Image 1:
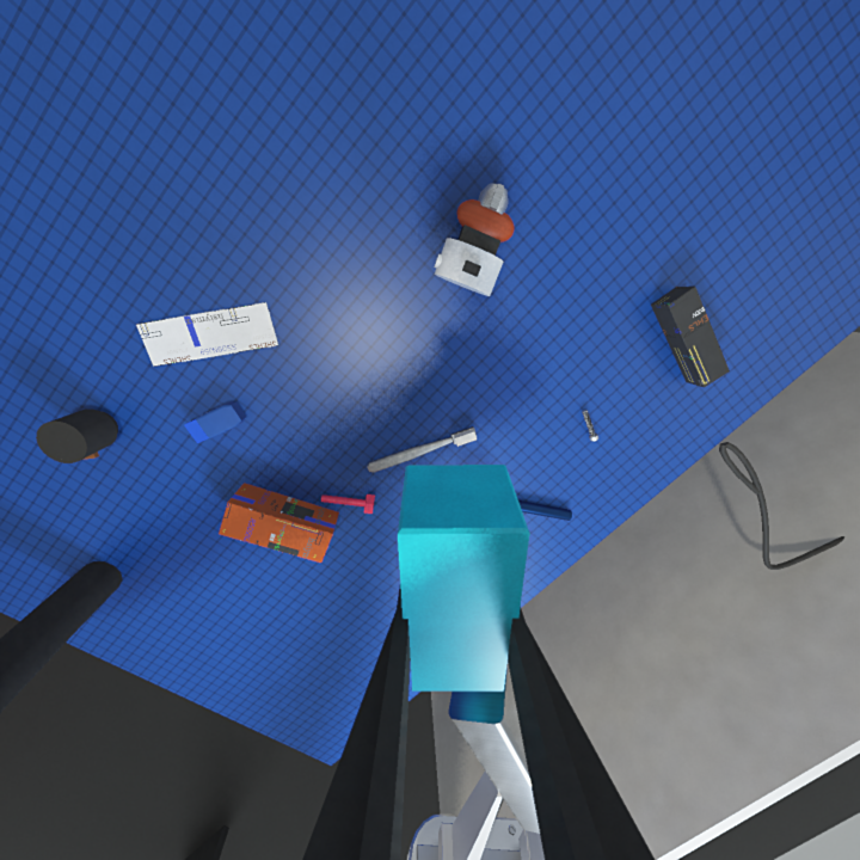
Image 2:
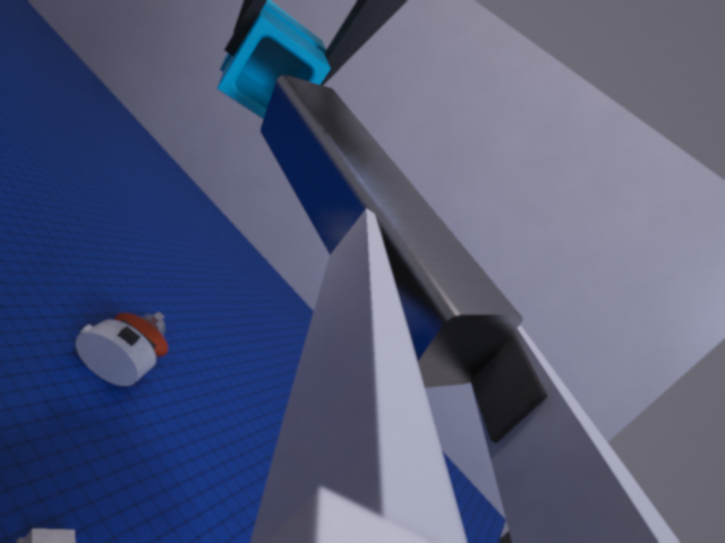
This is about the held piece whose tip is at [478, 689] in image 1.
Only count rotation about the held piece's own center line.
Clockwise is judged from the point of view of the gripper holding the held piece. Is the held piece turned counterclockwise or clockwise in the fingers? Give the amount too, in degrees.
Counterclockwise, 15 degrees
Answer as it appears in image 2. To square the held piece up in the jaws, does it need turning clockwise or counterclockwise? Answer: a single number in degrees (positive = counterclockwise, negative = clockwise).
-15
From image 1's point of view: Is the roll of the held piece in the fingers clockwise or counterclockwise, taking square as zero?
Clockwise
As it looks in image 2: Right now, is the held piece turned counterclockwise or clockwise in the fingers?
Counterclockwise
